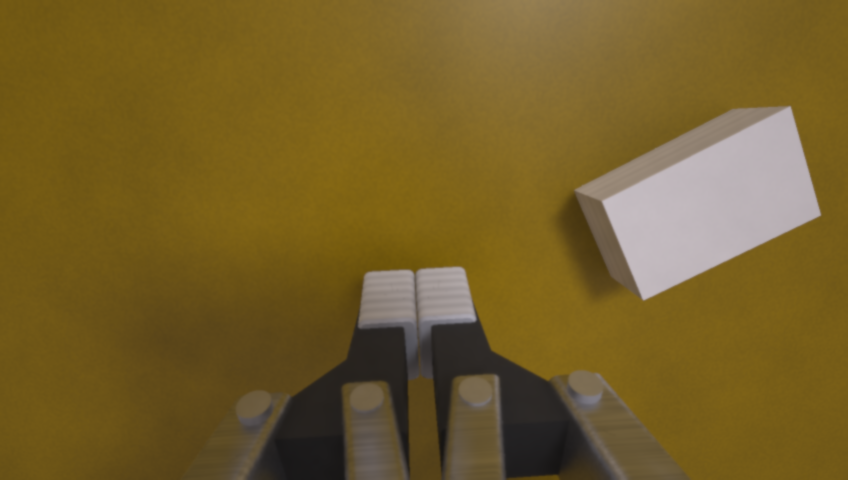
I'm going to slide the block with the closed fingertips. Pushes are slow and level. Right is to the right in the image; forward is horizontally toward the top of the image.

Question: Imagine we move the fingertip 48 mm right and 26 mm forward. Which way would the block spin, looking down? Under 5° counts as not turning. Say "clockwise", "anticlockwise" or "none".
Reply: clockwise
